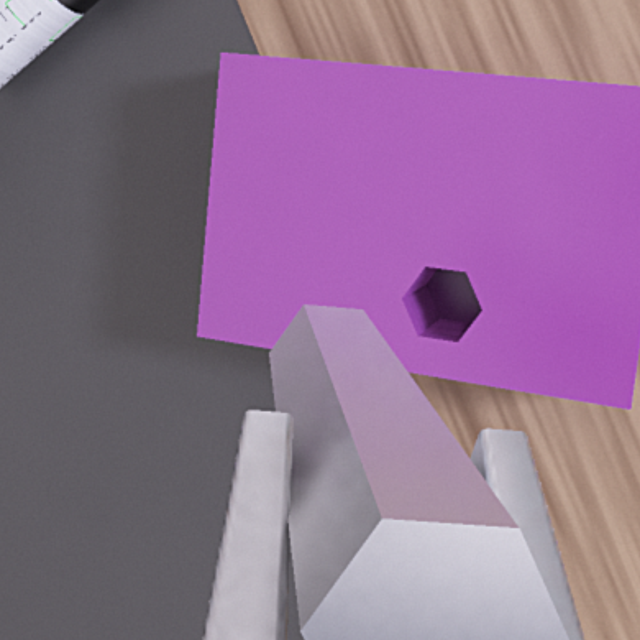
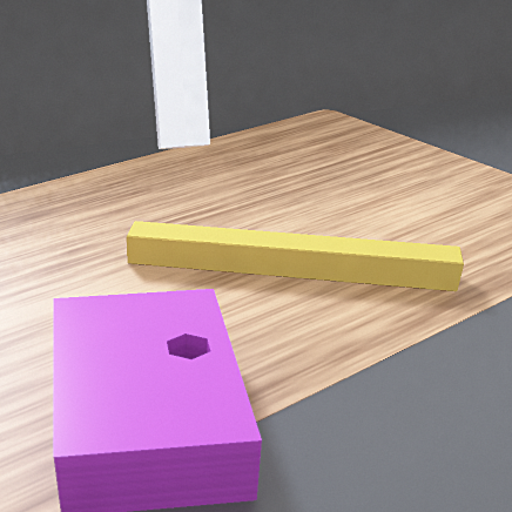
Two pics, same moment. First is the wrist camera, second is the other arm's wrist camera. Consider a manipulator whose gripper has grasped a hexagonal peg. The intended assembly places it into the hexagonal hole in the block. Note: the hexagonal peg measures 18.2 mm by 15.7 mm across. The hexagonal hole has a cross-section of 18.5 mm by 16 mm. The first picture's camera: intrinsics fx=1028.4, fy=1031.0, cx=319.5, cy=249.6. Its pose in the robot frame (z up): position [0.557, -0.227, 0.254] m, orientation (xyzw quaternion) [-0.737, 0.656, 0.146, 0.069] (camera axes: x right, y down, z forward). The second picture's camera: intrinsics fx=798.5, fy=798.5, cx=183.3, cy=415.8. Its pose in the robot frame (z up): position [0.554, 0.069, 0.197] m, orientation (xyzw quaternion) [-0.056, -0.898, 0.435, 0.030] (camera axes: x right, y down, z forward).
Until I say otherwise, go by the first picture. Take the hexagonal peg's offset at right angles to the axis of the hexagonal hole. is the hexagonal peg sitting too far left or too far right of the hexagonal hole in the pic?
too far left

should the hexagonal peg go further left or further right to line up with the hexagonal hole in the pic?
further right
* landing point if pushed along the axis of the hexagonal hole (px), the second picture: (183, 350)
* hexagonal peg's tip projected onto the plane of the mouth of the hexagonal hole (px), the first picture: (432, 292)

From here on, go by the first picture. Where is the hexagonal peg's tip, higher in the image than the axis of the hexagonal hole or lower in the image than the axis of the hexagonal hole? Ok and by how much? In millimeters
higher, 2.6 mm

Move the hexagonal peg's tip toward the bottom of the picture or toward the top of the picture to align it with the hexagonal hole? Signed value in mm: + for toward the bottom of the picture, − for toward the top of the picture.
2.6
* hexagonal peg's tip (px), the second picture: (184, 146)

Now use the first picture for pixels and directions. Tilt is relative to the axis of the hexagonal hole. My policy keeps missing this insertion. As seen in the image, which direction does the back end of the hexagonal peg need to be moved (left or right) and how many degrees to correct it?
Left, 22 degrees

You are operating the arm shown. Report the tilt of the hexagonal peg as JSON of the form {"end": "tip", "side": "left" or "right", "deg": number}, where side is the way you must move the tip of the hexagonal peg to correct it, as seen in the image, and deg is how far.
{"end": "tip", "side": "right", "deg": 22}
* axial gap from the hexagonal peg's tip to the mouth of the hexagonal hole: 78.3 mm
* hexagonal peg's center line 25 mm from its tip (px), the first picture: (343, 397)
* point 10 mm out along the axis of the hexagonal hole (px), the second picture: (188, 324)
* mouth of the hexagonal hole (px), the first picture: (441, 304)
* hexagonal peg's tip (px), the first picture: (328, 357)
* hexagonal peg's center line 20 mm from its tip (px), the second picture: (179, 79)
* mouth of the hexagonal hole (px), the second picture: (188, 346)

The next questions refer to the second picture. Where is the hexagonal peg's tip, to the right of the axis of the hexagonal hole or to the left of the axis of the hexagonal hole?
left
